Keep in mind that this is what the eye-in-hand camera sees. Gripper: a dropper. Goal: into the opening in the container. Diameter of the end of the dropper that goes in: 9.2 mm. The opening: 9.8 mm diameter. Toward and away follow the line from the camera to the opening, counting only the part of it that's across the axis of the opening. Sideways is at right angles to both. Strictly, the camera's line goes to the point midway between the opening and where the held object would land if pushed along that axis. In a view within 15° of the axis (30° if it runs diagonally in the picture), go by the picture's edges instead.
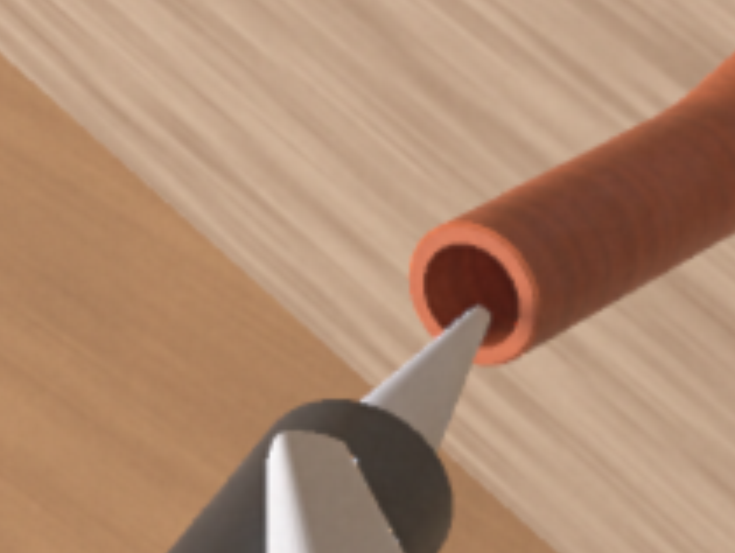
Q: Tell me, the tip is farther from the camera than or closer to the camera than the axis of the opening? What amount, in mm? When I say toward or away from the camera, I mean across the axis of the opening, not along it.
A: 2 mm closer

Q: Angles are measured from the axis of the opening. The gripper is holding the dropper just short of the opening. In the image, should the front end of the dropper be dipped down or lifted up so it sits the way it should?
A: down

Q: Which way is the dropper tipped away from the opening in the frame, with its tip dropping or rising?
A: rising

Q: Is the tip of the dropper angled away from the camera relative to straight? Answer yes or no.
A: yes
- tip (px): (479, 316)
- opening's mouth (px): (470, 295)
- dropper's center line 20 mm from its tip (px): (411, 409)
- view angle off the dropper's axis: 27 degrees
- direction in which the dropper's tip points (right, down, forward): [0.51, -0.35, 0.78]
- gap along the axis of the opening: 3 mm
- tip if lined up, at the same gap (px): (448, 307)
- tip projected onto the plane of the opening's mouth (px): (501, 304)
